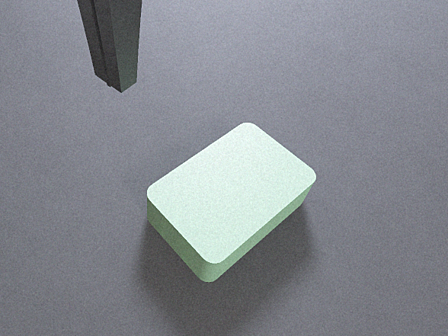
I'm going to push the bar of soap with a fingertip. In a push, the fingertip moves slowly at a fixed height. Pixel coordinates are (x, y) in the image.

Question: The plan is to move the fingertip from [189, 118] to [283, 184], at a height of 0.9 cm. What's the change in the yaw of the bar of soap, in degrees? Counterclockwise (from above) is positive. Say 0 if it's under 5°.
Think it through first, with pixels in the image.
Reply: In the image, it goes mostly right.
The center of mass is at [229, 195].
The push's line passes above the center of mass.
Pushing right, above the center of mass, turns it clockwise.
Answer: -45
